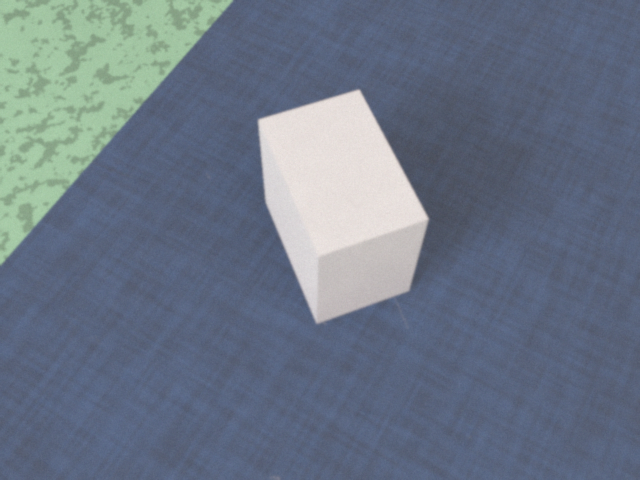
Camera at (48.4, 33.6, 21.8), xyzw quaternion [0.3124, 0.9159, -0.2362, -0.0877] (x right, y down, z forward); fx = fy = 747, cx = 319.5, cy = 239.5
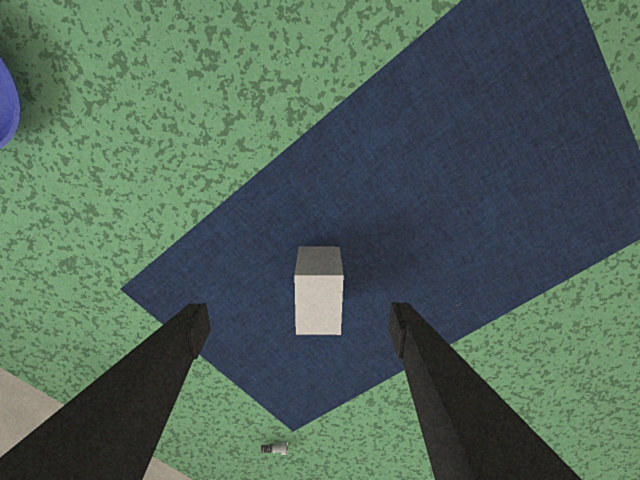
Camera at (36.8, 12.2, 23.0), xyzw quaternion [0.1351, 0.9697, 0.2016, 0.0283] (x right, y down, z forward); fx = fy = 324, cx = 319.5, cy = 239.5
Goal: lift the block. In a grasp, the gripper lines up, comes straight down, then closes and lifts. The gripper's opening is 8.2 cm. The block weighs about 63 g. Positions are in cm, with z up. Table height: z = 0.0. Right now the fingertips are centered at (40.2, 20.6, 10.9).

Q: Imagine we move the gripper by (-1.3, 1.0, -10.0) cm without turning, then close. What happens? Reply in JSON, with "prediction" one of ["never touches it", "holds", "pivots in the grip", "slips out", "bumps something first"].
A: {"prediction": "slips out"}

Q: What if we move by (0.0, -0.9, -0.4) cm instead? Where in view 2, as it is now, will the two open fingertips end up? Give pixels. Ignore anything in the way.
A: (203, 294) and (383, 293)

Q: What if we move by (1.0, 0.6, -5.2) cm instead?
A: (224, 275) and (358, 275)
